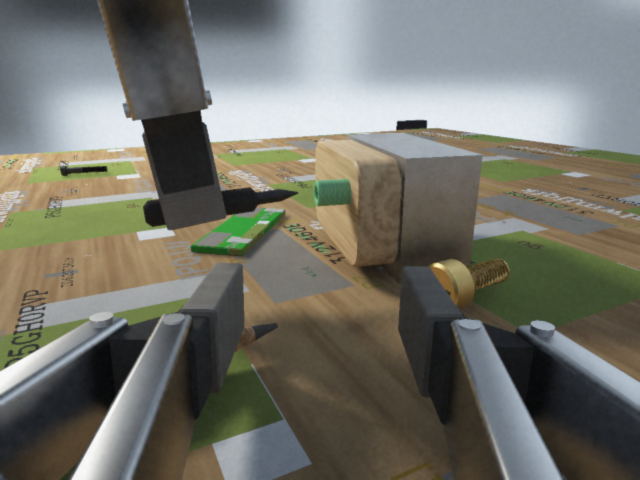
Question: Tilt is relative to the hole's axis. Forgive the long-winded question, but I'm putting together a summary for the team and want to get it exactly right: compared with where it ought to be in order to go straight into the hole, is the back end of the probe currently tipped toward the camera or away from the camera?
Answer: Toward
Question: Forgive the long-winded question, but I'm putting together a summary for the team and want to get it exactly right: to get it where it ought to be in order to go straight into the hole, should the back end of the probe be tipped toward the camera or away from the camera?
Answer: Away
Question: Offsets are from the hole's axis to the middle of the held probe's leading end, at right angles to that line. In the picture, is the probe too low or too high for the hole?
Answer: It's too high in the picture.
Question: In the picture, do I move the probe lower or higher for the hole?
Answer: Move it lower in the picture.
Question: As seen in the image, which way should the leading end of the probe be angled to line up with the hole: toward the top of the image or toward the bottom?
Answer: bottom
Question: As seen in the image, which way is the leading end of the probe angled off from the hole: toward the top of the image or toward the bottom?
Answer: top
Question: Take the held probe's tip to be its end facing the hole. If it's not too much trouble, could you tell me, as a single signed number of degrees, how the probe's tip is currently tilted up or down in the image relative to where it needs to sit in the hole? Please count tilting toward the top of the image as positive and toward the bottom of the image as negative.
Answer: +4°
